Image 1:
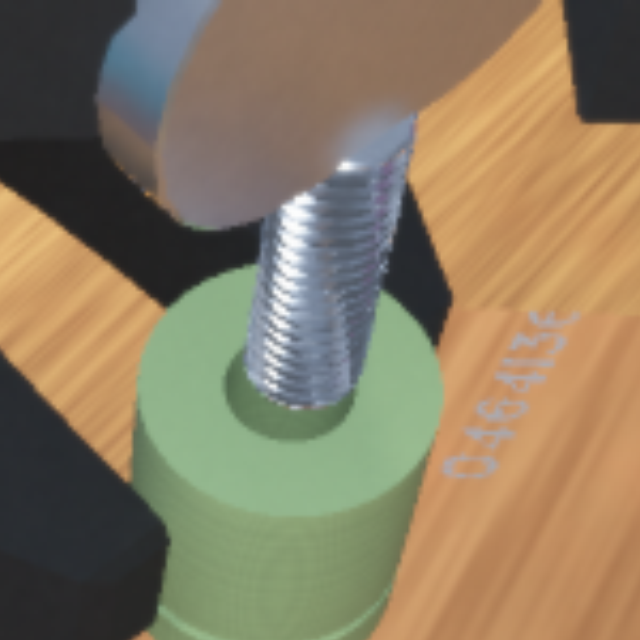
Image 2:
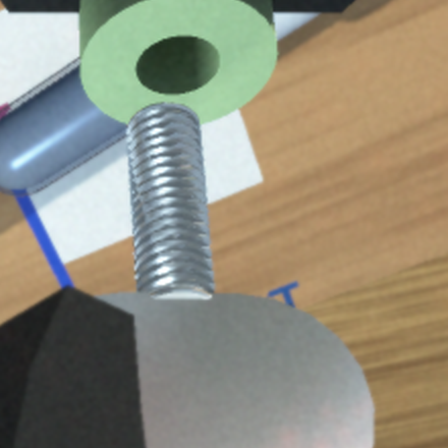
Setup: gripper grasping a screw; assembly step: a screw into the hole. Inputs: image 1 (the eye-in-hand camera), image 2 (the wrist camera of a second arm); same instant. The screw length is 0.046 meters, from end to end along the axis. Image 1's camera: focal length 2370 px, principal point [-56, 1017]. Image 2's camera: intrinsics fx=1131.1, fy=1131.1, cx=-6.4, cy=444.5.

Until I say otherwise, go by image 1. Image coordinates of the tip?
[303, 363]
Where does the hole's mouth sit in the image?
[289, 386]
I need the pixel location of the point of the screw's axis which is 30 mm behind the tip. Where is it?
[367, 18]
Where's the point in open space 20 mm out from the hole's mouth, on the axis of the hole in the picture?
[325, 185]
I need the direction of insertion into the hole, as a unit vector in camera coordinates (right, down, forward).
[0.03, 0.36, 0.93]
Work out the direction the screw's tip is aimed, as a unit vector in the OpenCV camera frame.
[0.03, 0.36, 0.93]
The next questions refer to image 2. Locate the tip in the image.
[163, 124]
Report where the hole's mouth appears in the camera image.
[177, 66]
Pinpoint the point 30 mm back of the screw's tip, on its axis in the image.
[181, 374]
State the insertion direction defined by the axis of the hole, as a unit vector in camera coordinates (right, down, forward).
[0.00, -0.92, 0.40]
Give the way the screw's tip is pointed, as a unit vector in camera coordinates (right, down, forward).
[0.00, -0.92, 0.40]
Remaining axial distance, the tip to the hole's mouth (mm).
6.2 mm
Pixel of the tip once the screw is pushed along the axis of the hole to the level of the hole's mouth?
[159, 79]
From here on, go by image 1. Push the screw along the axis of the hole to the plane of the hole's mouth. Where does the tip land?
[292, 419]
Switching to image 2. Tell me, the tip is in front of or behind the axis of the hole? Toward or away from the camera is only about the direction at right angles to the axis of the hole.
Behind
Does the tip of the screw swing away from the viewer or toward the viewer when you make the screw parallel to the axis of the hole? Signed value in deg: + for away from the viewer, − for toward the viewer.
0
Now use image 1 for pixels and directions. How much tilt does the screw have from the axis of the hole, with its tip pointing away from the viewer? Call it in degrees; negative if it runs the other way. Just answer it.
0
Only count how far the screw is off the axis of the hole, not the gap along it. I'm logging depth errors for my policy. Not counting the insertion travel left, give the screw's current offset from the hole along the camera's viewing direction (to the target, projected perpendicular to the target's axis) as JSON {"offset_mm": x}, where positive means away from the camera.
{"offset_mm": -2.6}
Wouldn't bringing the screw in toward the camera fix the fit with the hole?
No
